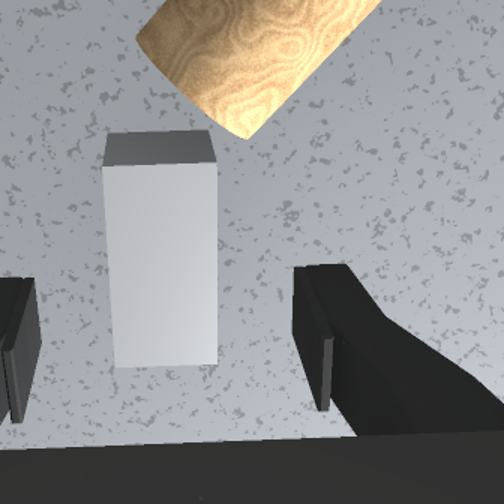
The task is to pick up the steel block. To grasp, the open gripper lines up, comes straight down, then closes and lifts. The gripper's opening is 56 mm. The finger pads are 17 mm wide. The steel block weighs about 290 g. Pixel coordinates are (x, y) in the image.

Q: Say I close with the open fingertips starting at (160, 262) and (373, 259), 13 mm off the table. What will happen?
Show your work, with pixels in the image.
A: Way in: a finger hits the steel block at (159, 255).
Answer: A finger hits the steel block on the way in.
